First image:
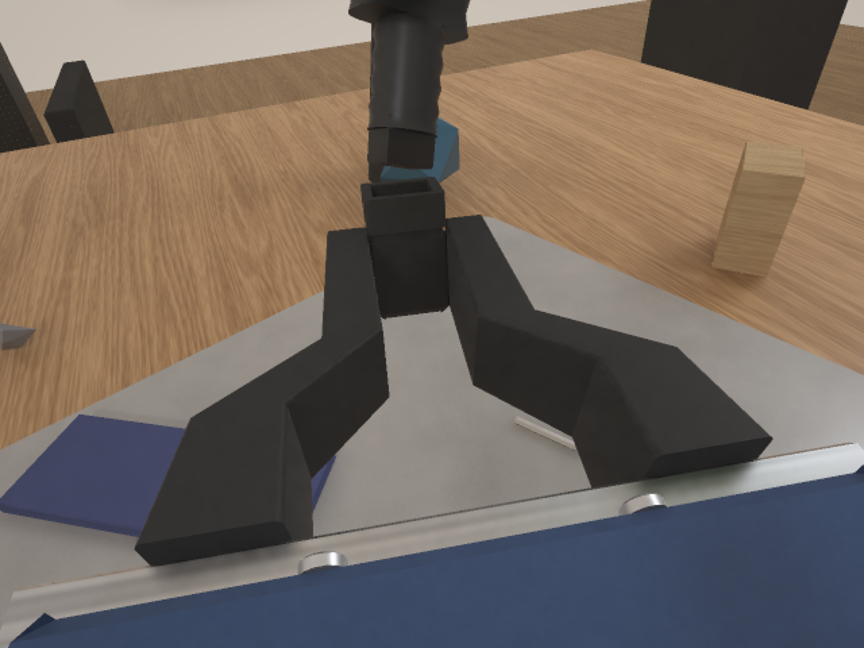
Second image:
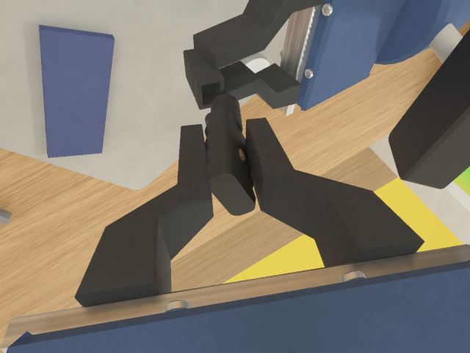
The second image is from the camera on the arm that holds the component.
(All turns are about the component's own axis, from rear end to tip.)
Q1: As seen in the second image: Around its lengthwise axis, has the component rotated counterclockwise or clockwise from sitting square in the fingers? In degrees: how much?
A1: Counterclockwise, 26°

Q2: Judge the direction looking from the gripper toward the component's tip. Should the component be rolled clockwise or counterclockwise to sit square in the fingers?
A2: Clockwise
